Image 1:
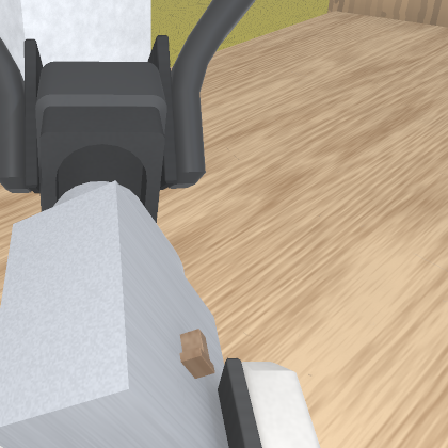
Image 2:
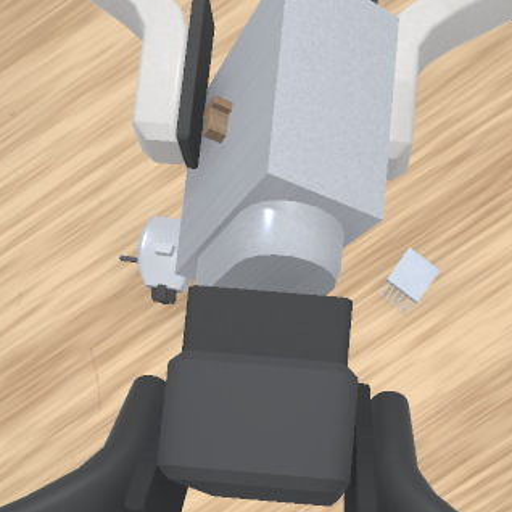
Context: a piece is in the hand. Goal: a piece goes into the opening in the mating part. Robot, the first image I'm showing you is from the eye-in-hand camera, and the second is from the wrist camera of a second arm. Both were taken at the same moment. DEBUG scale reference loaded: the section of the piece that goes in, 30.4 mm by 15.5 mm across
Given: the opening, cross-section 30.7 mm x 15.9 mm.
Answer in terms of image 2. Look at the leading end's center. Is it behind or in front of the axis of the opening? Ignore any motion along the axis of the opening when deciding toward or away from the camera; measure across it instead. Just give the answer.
behind

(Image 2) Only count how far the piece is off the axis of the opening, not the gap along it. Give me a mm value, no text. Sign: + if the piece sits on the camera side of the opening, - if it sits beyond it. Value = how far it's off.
-0.8

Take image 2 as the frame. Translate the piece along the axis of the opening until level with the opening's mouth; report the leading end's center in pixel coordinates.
[258, 335]

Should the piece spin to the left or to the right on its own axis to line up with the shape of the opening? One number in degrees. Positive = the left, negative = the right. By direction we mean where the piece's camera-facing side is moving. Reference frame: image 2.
30

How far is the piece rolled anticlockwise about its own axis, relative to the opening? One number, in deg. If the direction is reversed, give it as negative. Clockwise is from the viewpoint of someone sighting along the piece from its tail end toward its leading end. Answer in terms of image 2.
30

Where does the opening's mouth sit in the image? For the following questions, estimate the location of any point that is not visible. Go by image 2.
[278, 335]

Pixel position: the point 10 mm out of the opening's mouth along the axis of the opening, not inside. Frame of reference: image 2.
[284, 271]

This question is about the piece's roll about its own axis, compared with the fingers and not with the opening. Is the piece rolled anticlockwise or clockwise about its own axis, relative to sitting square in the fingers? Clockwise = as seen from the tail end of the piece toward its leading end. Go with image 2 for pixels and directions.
anticlockwise

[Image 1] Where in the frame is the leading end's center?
[118, 240]

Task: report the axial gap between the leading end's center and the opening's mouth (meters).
0.0062 m

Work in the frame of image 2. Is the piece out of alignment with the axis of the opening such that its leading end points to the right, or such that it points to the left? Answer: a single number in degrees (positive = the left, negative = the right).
0

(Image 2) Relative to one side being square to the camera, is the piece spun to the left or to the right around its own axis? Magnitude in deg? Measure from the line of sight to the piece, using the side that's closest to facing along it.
right, 23 degrees

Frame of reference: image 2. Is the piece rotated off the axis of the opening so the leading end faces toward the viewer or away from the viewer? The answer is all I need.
toward

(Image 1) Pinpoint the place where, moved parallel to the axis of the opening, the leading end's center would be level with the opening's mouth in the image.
[117, 215]

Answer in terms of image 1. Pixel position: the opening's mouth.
[100, 213]

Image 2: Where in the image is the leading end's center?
[262, 295]

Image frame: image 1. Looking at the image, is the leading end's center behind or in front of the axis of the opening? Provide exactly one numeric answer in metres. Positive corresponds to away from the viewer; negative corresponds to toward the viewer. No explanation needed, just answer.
0.0007

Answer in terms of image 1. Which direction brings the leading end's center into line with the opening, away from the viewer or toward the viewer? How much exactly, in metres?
toward, 0.0007 m
